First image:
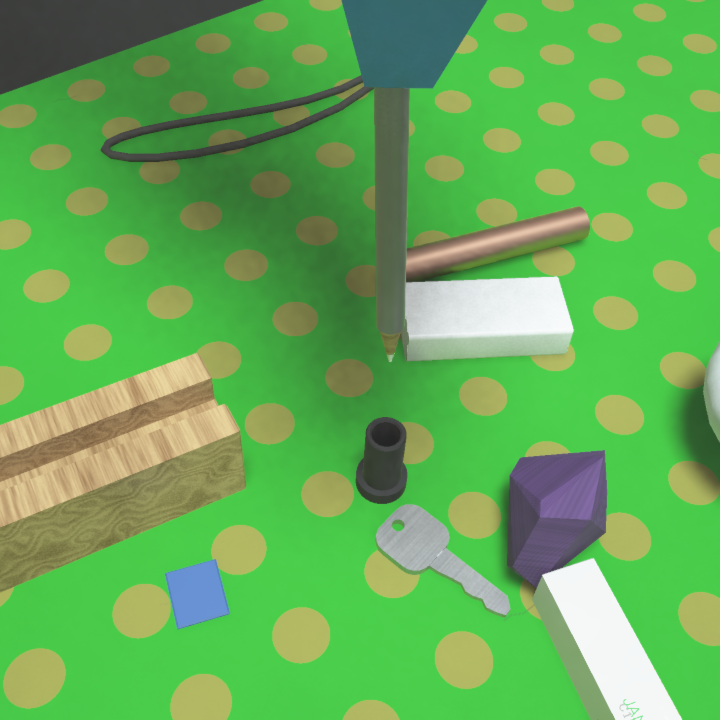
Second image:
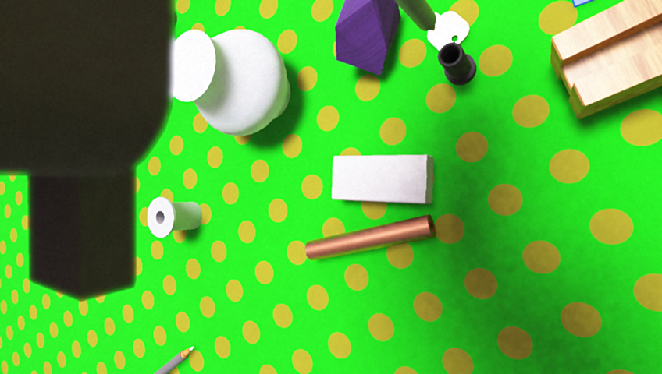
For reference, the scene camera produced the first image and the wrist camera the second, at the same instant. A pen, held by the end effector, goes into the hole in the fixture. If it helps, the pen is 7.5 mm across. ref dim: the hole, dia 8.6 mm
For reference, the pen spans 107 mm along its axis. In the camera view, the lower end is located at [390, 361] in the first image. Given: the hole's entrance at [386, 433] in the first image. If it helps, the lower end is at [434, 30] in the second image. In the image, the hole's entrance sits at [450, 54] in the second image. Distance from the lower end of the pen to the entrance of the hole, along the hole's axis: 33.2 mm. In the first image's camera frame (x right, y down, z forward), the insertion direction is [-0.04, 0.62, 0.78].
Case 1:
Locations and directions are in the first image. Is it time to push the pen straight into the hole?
No. Tilt the pen's top 4° to the right and 6° nearer to the camera, pivoting on its lower end. Shift the pen 1 mm to the right and 1 mm nearer to the camera. Then guide it straight in.
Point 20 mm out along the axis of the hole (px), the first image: [390, 393]
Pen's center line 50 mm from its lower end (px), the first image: [391, 208]
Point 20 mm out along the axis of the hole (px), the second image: [440, 39]
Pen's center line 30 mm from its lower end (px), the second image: [415, 6]
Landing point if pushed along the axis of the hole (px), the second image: [451, 56]
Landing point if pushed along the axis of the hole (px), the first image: [383, 430]
